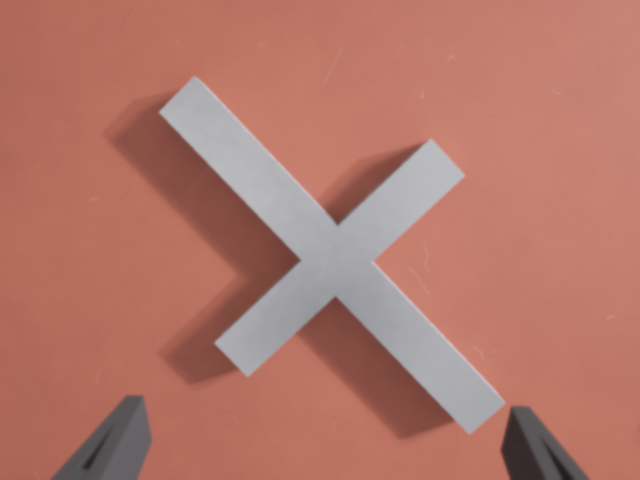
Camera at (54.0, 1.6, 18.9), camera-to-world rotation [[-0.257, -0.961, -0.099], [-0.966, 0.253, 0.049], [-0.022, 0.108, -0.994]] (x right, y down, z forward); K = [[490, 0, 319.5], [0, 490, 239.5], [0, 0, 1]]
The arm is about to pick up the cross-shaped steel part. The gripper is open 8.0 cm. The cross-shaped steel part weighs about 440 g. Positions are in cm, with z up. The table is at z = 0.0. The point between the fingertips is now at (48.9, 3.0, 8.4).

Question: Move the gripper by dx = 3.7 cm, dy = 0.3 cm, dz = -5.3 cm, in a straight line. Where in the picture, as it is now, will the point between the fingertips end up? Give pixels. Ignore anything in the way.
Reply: (288, 242)

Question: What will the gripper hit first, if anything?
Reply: Nothing

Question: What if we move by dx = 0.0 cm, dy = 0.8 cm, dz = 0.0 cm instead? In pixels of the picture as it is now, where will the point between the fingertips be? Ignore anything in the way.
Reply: (291, 431)

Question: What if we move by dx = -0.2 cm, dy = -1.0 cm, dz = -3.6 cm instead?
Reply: (359, 362)

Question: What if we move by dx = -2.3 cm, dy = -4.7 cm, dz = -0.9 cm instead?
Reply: (537, 444)

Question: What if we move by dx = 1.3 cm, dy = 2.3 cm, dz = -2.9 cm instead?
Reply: (236, 352)

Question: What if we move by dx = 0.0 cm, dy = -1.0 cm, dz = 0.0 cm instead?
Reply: (368, 413)

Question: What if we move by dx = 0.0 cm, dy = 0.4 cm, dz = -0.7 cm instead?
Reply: (309, 414)

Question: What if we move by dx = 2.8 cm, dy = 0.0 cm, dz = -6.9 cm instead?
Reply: (308, 259)

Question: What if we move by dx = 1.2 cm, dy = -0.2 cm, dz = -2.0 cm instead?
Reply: (323, 341)
